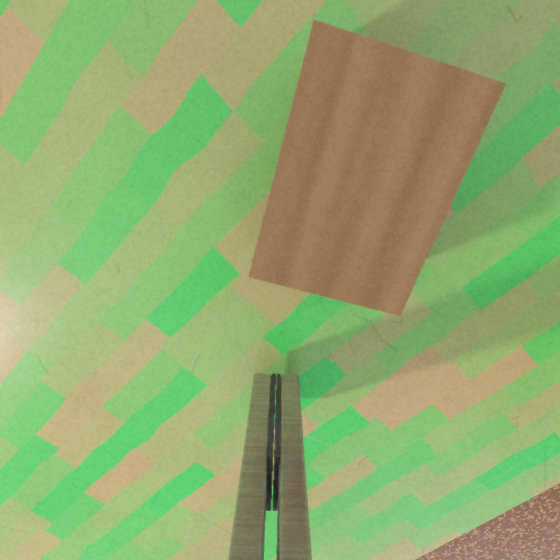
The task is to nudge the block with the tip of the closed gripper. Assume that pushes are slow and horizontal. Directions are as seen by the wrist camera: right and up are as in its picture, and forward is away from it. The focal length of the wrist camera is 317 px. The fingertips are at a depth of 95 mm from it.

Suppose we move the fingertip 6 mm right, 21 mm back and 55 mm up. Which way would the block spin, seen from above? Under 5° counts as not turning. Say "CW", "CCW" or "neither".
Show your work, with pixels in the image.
The push goes from [275, 396] to [298, 193].
In the image, it goes mostly up.
The center of mass is at [351, 186]. Projected to the push's height, it's at [346, 184].
The push's line passes left of the center of mass.
Pushing up, left of the center of mass, turns it clockwise.
Answer: CW

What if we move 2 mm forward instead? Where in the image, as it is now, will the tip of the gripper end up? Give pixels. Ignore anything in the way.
[275, 393]

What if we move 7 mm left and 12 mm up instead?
[252, 358]
